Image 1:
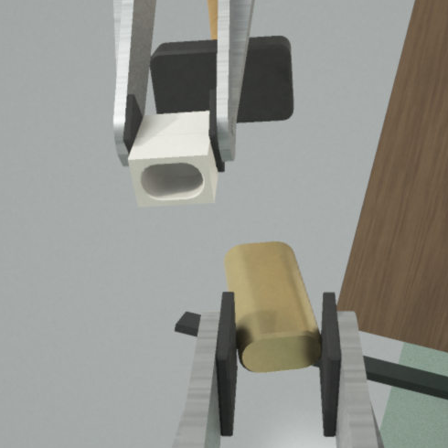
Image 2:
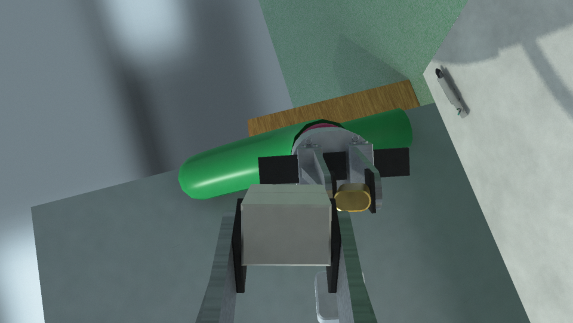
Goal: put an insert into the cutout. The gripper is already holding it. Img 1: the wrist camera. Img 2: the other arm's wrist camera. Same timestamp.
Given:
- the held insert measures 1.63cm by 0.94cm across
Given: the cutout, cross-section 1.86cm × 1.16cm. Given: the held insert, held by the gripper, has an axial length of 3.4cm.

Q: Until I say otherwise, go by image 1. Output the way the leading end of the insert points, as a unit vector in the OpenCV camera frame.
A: [-0.14, -0.50, 0.85]

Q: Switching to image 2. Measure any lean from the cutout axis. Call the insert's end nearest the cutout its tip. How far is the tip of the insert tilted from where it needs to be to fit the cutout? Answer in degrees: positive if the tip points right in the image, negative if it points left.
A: -9°

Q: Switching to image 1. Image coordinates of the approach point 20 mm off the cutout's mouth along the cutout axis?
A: (162, 218)

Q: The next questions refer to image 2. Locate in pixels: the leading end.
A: (351, 201)

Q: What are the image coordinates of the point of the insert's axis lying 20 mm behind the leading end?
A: (352, 195)

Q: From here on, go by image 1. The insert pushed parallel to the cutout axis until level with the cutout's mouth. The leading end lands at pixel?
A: (263, 152)

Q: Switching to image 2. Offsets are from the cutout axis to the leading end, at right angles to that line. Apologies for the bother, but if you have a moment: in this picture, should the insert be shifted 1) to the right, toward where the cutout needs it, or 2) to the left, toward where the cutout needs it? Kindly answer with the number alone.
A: 2

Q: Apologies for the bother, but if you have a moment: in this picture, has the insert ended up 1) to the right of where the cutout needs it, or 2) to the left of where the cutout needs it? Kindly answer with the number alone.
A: 1

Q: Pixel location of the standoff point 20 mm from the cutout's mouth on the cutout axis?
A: (287, 197)

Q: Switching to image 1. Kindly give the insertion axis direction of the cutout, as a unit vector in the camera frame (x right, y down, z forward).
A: [0.01, -0.57, 0.82]

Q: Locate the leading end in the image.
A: (259, 258)

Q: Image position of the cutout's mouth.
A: (171, 181)

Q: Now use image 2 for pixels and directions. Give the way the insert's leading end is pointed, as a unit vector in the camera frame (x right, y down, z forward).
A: [-0.16, 0.05, -0.98]

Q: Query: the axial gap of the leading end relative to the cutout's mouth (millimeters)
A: 51.6

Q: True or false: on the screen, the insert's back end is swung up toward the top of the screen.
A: False

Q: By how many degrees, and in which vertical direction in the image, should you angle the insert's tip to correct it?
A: 4° down

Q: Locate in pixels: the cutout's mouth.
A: (287, 209)

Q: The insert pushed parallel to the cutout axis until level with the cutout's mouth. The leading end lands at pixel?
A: (372, 233)

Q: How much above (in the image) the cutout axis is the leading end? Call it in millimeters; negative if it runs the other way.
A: -7.9

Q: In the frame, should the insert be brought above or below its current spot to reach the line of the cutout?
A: Above

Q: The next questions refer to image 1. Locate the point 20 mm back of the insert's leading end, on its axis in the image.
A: (271, 310)

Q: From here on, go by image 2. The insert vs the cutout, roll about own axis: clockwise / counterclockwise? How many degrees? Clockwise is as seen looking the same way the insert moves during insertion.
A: 4 degrees clockwise

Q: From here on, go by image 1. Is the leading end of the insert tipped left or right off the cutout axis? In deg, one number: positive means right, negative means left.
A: -8

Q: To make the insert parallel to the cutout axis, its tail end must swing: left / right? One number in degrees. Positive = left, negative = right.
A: 8

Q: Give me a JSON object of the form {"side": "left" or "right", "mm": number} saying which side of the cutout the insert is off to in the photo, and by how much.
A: {"side": "right", "mm": 25.0}

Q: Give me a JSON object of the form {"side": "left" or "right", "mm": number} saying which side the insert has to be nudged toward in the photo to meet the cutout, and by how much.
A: {"side": "left", "mm": 25.0}

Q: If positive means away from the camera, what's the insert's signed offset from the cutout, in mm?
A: -14.4 mm

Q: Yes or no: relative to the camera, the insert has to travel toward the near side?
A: No
